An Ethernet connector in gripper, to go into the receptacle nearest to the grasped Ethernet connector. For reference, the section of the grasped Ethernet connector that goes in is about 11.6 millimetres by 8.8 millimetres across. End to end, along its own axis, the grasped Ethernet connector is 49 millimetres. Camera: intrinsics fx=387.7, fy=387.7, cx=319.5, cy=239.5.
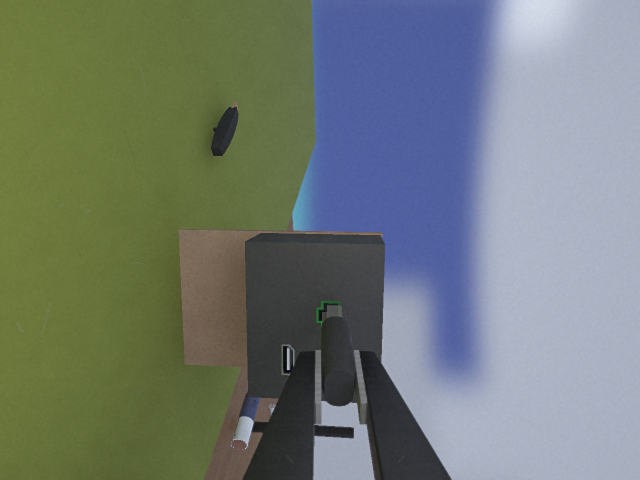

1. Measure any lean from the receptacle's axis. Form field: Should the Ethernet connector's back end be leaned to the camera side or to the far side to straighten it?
The back end should be leaned 9° to the camera side.
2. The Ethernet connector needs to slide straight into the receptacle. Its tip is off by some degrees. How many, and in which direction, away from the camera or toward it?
9 degrees, toward the camera.
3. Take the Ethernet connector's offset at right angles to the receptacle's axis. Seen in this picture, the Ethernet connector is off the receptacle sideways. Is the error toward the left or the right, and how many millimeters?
Toward the right, 1.6 mm
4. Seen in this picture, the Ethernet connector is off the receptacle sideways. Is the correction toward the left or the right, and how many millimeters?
Toward the left, 1.6 mm
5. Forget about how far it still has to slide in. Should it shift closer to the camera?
No
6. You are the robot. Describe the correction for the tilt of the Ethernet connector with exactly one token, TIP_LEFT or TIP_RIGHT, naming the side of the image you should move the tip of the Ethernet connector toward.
TIP_RIGHT
